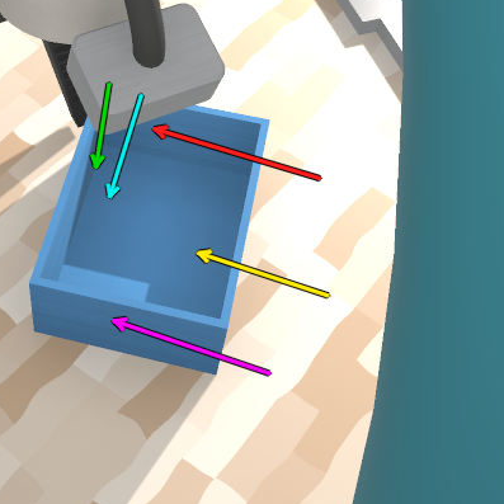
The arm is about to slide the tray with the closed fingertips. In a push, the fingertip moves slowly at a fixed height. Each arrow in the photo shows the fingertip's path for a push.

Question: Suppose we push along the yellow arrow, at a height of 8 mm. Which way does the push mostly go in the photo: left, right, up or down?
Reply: left

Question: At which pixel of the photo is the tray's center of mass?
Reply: [153, 230]

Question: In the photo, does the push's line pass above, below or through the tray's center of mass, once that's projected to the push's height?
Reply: Through it

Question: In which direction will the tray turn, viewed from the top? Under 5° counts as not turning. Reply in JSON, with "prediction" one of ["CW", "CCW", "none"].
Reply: {"prediction": "none"}
